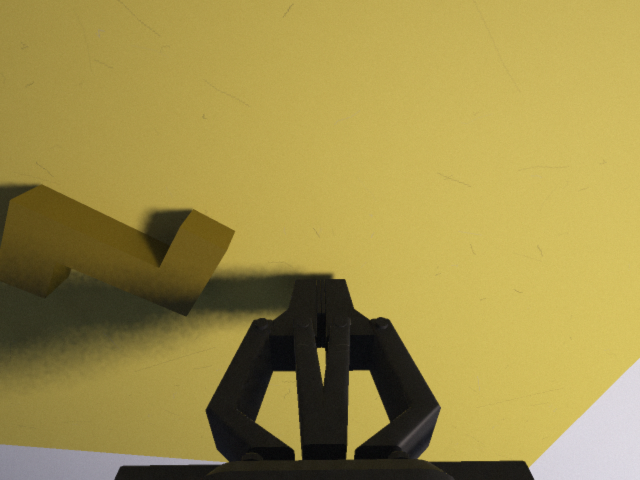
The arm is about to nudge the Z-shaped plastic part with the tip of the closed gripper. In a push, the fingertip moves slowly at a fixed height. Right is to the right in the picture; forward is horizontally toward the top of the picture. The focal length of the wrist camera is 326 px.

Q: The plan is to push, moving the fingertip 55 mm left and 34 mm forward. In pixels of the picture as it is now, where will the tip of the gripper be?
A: (184, 233)

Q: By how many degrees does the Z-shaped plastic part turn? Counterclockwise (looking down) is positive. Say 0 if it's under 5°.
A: 22
